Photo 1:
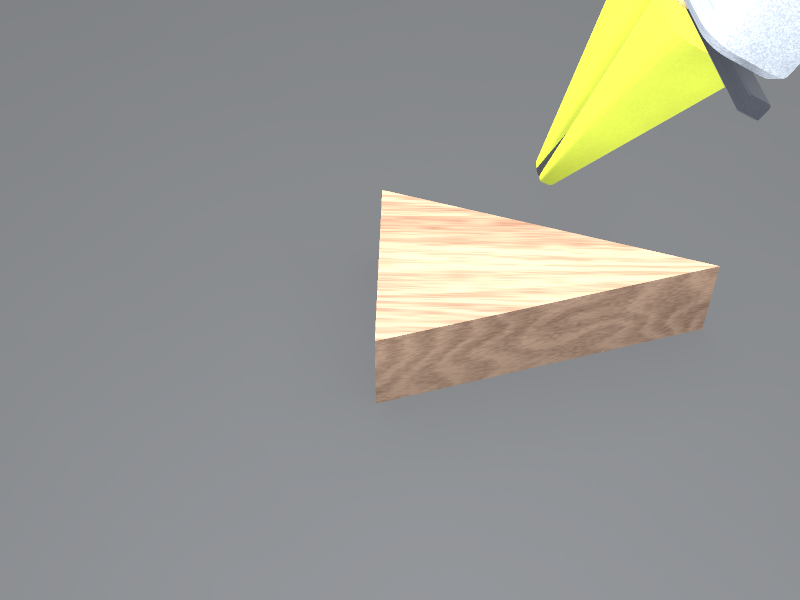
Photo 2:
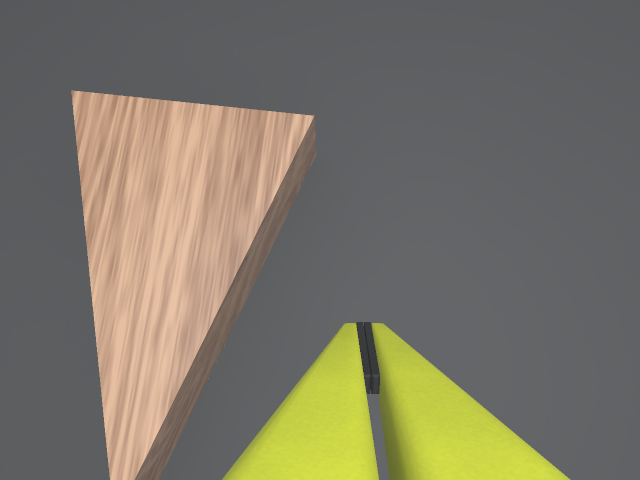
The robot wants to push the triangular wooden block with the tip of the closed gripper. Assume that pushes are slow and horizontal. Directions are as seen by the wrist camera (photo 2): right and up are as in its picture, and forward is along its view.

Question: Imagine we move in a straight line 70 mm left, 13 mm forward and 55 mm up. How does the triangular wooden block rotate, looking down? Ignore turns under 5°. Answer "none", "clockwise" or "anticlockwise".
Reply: anticlockwise

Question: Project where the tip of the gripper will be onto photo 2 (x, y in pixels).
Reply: [121, 134]

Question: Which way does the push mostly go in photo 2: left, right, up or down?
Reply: left

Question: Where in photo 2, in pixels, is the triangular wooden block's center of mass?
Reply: [183, 238]

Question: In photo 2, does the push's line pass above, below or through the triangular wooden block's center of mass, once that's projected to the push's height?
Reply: Above it
